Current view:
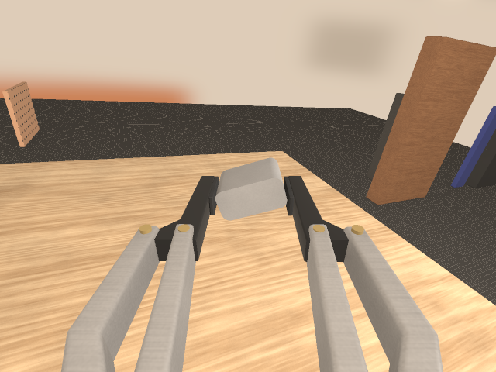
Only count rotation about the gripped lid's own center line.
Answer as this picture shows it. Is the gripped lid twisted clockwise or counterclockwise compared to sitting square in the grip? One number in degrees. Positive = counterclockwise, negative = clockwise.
17
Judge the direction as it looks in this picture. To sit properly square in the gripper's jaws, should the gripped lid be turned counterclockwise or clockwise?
Clockwise
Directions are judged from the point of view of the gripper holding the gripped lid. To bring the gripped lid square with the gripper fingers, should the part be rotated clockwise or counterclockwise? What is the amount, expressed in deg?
Clockwise, 17°
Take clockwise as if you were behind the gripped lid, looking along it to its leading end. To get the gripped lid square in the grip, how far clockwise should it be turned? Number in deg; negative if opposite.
17
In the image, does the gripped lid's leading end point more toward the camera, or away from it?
Away
